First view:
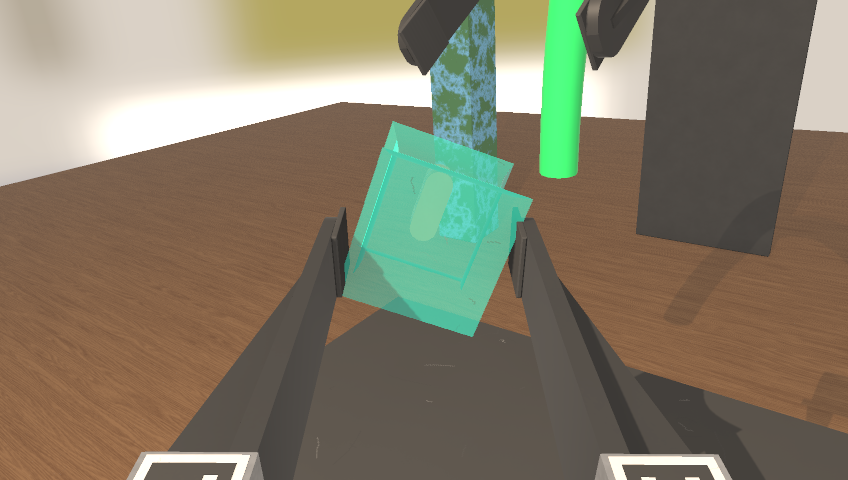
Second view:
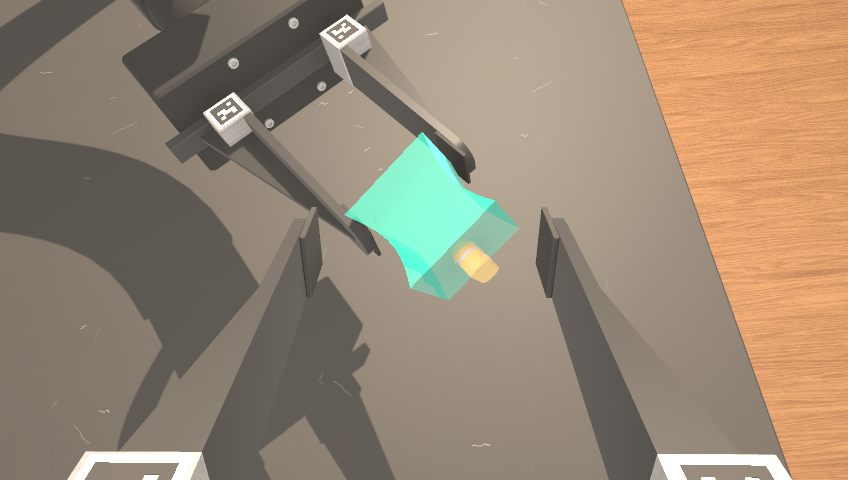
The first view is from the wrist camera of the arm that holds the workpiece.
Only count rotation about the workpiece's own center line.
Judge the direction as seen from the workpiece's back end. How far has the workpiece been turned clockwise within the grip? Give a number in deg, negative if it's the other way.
+19
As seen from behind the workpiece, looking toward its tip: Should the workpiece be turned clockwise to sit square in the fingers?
No
